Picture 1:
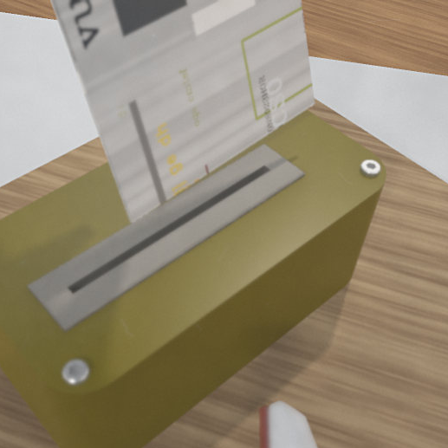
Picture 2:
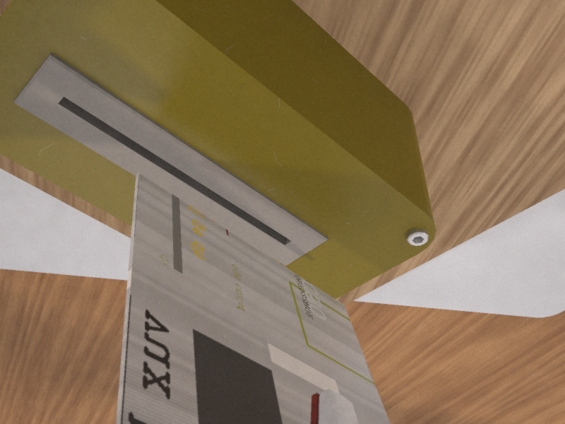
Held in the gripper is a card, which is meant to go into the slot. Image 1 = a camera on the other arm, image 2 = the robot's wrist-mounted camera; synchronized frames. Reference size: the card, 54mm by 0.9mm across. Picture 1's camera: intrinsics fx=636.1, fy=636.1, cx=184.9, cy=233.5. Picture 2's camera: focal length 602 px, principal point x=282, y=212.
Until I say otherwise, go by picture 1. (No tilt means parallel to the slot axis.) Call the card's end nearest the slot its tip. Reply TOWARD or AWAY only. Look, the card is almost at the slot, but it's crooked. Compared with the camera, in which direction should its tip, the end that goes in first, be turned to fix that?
AWAY

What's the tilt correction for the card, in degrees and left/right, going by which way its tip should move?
15° left

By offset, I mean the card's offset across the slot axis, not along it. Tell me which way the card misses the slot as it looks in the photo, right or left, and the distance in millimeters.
Right, 10.6 millimeters

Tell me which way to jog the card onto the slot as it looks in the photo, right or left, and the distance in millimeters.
Left, 10.6 millimeters

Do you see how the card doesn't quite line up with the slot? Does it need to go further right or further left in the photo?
It needs to go further left.

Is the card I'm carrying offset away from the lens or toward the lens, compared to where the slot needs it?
It's offset away from the lens.
